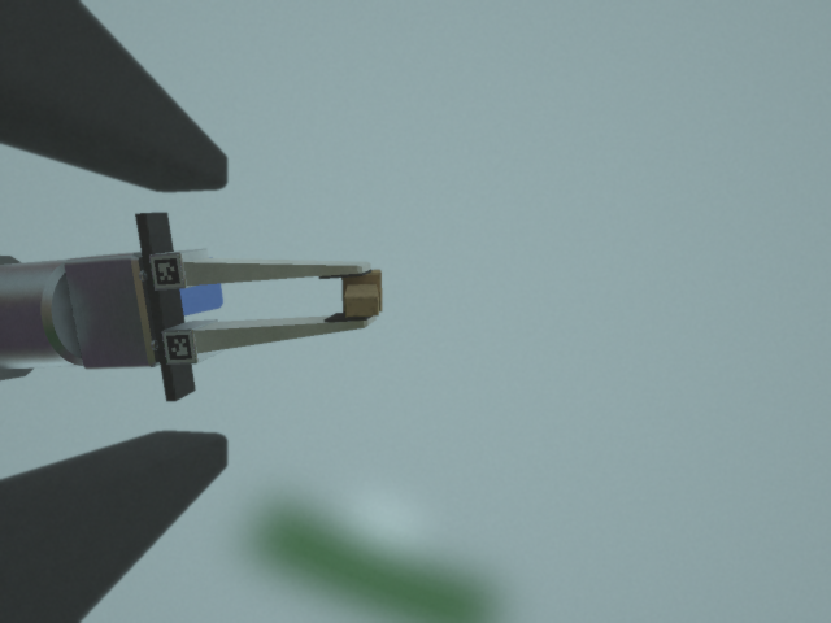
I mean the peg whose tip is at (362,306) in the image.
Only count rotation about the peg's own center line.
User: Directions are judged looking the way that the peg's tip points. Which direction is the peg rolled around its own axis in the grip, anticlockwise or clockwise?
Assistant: Anticlockwise
